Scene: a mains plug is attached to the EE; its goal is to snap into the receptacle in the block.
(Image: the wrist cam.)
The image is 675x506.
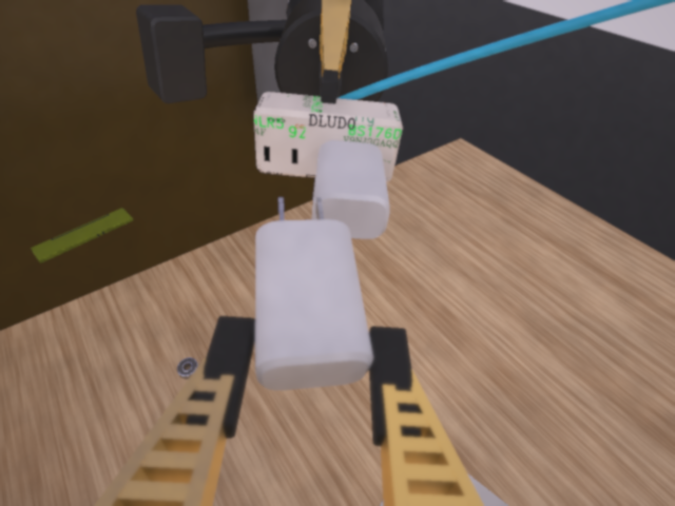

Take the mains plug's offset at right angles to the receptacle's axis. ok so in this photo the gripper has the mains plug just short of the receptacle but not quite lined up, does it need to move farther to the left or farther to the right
farther to the left
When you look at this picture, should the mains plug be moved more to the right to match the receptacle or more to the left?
left
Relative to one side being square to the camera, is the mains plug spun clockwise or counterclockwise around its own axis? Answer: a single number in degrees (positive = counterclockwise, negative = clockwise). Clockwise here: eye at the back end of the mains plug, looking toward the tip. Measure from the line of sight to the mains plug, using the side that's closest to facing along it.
-4.8
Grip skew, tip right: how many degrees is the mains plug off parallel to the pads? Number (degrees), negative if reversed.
-8.9
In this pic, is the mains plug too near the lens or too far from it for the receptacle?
Too near
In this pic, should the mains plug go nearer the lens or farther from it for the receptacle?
Farther
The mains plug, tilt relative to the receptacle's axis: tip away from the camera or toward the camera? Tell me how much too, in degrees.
Toward, 9.2°
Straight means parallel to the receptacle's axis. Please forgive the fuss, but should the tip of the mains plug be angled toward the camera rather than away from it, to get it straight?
No
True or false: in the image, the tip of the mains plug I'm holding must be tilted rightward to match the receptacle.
True
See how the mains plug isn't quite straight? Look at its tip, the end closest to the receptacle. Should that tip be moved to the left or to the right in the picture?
Right
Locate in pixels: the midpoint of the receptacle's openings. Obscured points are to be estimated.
[280, 155]
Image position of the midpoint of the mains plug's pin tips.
[299, 203]
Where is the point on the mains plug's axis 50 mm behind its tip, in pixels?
[312, 339]
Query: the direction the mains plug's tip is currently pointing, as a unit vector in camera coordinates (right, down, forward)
[-0.12, -0.80, 0.59]
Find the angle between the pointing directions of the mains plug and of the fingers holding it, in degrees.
14.5°
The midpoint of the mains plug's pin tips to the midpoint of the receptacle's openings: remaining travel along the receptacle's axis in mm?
51.0 mm
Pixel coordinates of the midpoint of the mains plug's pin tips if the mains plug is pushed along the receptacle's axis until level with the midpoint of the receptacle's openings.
[309, 136]
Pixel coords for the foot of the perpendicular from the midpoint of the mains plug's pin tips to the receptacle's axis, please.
[263, 223]
